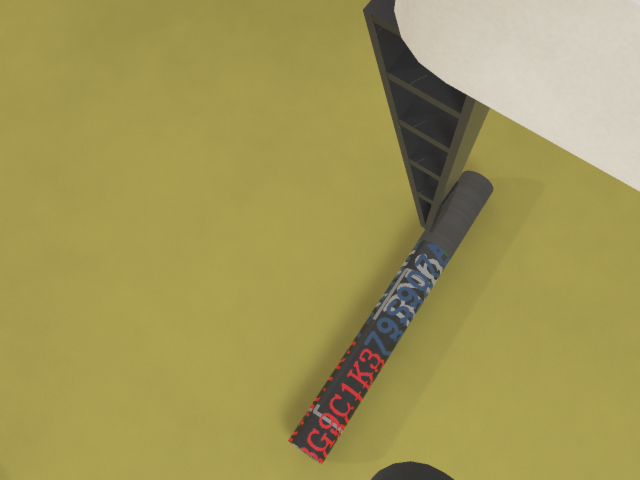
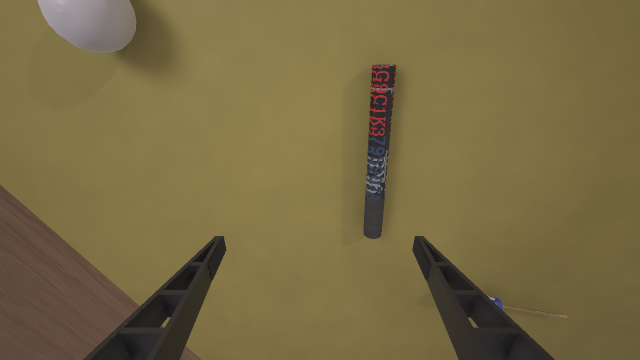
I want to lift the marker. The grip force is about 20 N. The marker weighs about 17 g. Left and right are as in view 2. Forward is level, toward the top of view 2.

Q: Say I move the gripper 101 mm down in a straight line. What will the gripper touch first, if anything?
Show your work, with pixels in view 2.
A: Path of the gripper's tip: (319, 243) to (319, 157)
Height above the table: 110 mm to 9 mm
After 95 mm, a finger hits the marker at (379, 165).
Answer: The marker
